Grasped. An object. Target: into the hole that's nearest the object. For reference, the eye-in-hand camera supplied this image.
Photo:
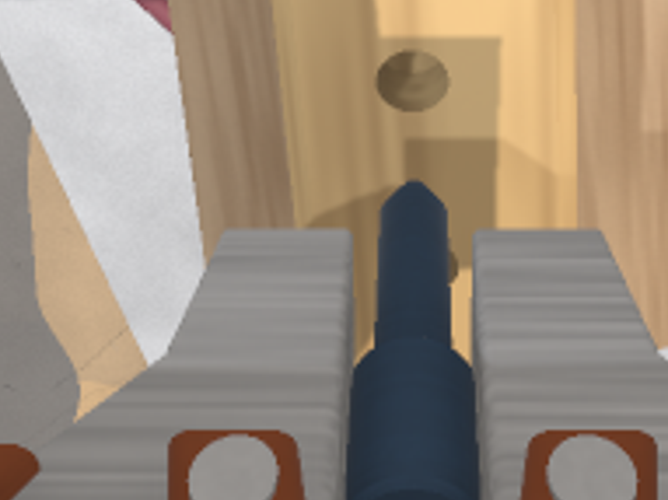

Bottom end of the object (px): (413, 188)
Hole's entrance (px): (412, 81)
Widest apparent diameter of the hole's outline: 73 px
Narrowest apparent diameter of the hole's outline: 62 px
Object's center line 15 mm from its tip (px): (413, 337)
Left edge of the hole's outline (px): (375, 81)
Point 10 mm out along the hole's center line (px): (412, 158)
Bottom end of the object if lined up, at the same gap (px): (412, 146)
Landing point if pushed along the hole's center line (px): (413, 121)
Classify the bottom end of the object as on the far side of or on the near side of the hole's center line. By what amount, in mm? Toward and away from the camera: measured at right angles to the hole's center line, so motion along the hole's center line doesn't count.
4.1 mm to the far side
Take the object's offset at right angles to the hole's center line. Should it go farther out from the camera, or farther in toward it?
Farther in toward the camera, 4.1 mm.
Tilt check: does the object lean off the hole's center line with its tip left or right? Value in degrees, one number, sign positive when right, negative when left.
0
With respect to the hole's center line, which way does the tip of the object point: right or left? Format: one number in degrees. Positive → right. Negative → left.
0
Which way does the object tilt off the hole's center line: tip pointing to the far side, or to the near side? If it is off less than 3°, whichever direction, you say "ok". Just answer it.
ok
